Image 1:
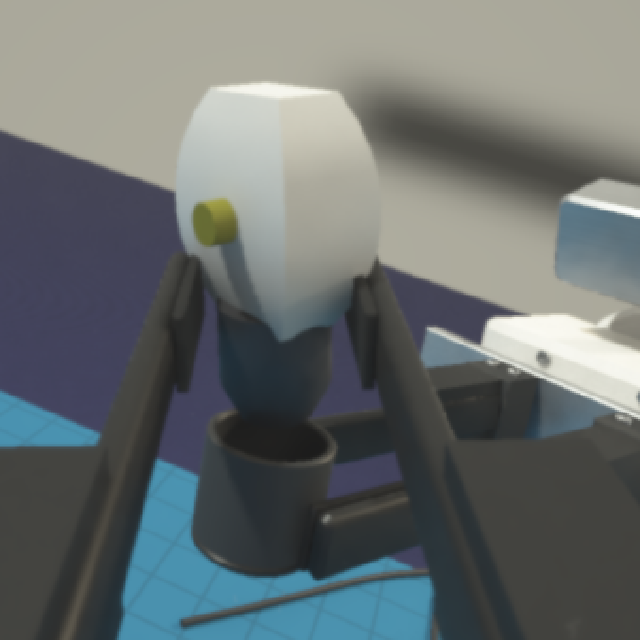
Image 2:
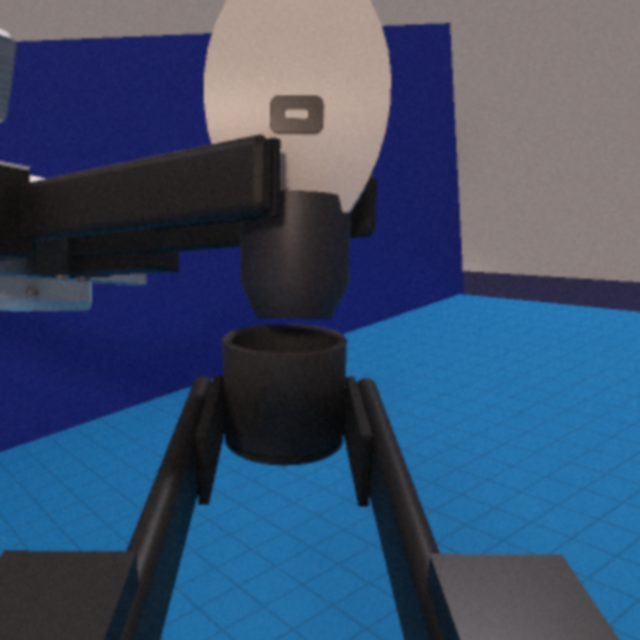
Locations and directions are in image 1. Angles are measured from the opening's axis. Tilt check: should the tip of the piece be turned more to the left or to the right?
left

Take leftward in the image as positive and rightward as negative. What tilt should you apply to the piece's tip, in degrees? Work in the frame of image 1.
10°

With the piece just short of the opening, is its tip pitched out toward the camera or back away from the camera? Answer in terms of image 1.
Back away from the camera

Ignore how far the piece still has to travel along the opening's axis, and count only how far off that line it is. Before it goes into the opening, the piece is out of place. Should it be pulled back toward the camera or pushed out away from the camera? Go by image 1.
Pulled back
